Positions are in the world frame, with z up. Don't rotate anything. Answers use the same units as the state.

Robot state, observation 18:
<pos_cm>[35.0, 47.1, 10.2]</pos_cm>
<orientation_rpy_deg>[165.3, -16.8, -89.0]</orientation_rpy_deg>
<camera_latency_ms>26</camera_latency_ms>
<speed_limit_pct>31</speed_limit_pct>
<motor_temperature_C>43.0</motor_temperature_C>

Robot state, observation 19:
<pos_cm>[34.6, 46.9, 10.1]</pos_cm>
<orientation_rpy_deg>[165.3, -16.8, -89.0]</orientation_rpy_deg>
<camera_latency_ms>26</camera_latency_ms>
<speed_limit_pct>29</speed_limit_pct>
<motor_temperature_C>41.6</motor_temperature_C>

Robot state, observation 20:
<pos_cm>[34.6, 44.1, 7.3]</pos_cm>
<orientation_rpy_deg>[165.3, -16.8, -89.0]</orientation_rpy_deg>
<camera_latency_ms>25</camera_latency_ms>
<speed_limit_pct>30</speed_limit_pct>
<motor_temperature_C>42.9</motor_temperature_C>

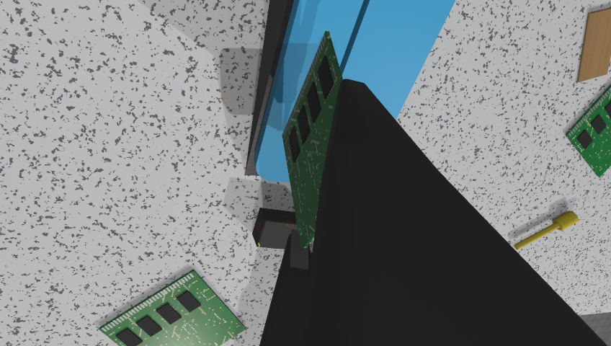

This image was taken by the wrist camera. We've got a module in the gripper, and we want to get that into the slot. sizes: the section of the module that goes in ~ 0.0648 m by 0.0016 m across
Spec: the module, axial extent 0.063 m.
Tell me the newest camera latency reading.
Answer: 25 ms

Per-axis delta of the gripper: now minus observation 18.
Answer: [-0.4, -3.0, -2.9]

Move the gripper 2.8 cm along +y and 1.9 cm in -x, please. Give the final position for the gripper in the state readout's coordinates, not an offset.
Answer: [32.7, 46.9, 7.3]
